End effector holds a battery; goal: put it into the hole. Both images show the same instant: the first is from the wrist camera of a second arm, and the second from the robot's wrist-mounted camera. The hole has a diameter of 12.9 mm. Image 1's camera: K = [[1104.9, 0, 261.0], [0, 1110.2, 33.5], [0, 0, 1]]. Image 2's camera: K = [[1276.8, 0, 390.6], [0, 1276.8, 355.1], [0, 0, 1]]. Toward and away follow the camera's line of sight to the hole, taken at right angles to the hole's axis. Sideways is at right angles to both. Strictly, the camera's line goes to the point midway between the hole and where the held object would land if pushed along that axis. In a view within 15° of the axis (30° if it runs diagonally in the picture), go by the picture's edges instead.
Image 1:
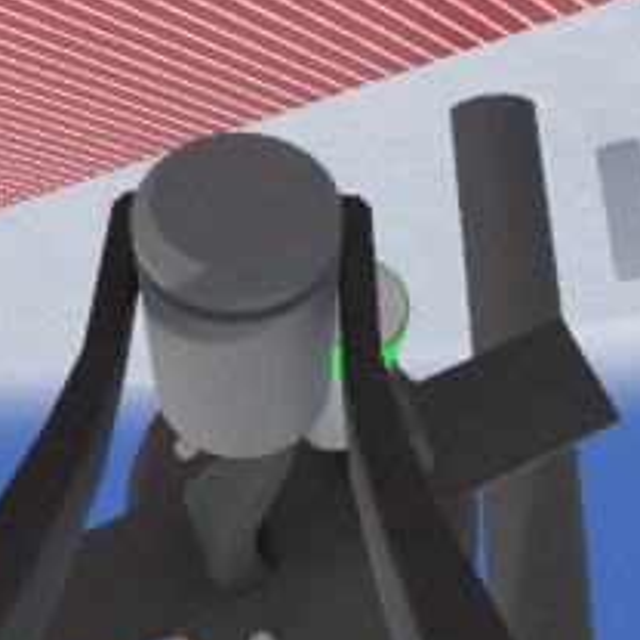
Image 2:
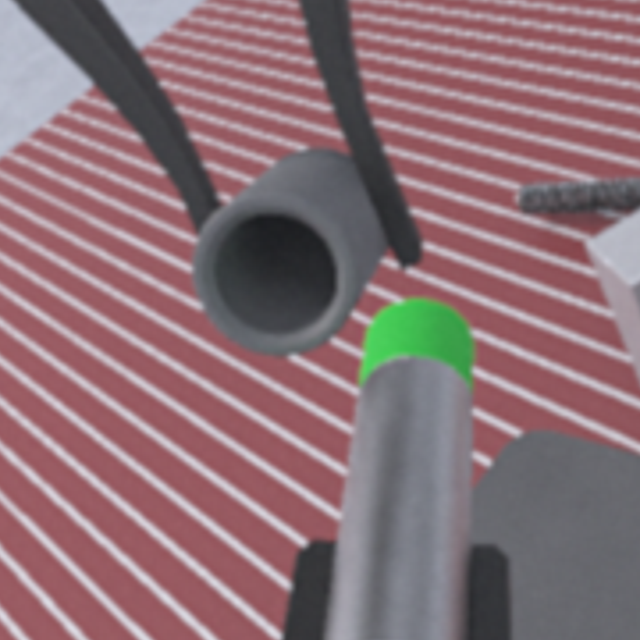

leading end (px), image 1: [360, 303]
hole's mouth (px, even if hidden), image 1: [243, 374]
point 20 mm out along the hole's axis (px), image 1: [247, 475]
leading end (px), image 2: [419, 342]
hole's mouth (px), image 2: [273, 277]
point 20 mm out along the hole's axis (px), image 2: [219, 341]
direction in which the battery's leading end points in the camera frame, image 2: [0.06, -0.57, 0.82]
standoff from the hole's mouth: 4 mm
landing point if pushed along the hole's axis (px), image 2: [424, 330]
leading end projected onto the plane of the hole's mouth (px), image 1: [362, 283]
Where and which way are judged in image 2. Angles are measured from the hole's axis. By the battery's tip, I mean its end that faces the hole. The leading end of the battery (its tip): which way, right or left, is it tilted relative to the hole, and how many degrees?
Left, 11°
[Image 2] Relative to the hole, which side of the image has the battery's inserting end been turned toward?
Left
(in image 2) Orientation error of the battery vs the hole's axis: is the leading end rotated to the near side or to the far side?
near side
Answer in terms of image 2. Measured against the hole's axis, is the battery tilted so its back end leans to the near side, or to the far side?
far side
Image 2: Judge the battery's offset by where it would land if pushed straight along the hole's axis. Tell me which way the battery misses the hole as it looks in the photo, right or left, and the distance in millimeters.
Right, 16 millimeters
